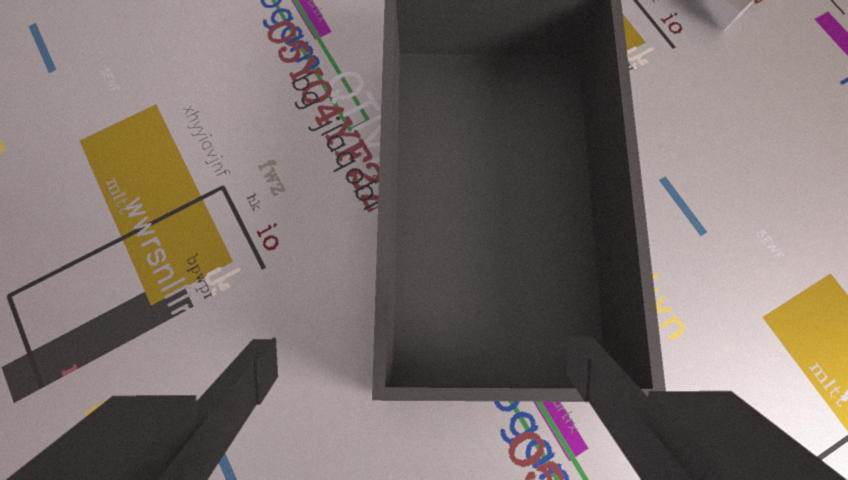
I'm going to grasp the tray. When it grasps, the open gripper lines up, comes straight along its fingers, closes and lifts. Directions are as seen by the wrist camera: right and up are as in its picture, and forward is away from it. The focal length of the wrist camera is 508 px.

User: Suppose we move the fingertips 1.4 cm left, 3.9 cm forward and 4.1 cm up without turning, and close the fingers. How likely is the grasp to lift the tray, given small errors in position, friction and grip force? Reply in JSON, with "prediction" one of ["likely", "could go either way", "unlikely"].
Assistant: {"prediction": "could go either way"}

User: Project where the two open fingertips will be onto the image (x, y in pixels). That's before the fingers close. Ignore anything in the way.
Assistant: (271, 211) and (495, 210)
